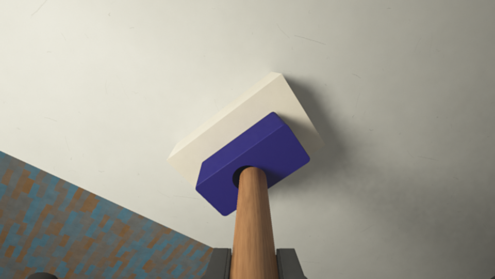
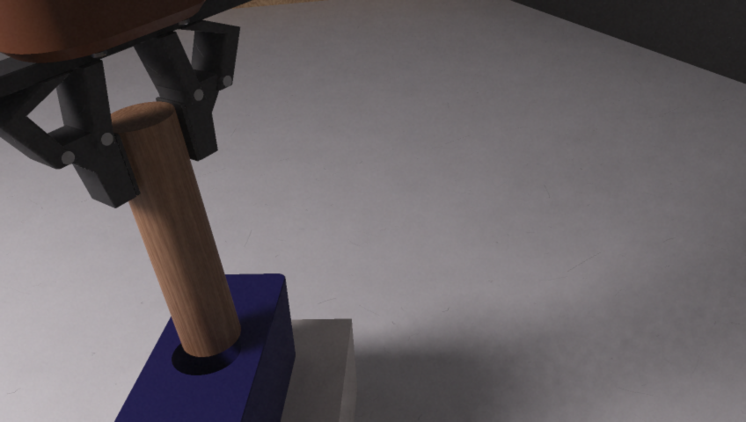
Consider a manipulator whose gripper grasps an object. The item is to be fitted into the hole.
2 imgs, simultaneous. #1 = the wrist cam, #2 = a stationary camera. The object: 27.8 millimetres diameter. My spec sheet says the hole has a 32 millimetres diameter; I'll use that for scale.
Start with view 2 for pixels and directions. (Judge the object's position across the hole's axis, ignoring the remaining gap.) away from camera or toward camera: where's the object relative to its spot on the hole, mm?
away from camera, 5 mm
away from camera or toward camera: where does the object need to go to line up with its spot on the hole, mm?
toward camera, 5 mm
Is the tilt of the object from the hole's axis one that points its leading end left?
No
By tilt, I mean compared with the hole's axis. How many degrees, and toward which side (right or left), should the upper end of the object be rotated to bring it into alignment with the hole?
5° to the right
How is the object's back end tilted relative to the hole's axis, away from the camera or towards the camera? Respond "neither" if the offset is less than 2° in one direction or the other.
Towards
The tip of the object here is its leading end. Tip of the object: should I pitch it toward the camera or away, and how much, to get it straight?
Toward, 4°
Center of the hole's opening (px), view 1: (246, 178)
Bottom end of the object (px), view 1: (253, 178)
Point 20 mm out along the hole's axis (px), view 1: (248, 189)
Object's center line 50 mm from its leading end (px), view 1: (253, 212)
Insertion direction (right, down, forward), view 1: [-0.09, -0.36, 0.93]
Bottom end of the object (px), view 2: (211, 335)
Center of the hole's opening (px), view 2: (206, 352)
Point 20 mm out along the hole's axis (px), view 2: (199, 317)
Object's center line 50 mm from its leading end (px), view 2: (182, 250)
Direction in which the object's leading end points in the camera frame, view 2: [0.11, 0.84, 0.53]
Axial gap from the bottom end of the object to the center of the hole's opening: 5 mm
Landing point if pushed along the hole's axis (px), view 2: (213, 343)
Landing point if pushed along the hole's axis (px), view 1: (252, 176)
